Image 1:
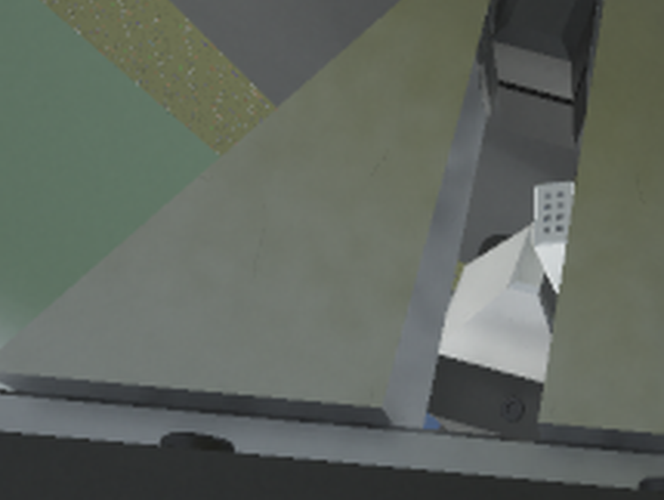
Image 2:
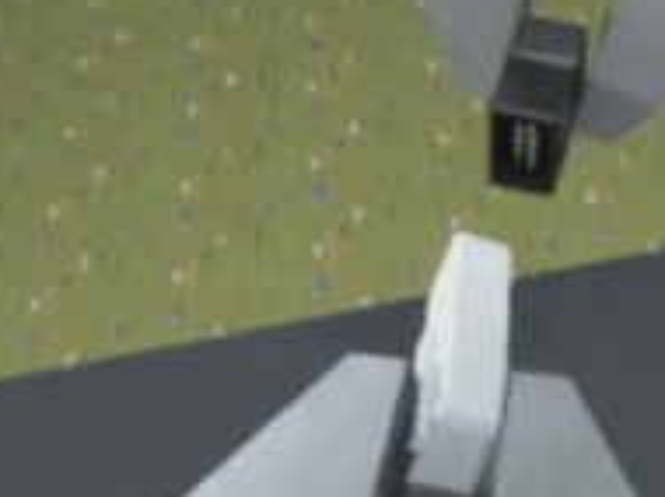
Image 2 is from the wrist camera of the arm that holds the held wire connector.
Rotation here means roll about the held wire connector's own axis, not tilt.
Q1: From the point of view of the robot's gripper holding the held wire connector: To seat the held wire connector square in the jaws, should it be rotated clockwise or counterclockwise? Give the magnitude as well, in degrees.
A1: counterclockwise, 19 degrees

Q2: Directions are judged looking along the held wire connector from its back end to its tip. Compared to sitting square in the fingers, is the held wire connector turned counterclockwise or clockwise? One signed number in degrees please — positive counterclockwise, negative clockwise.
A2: -19
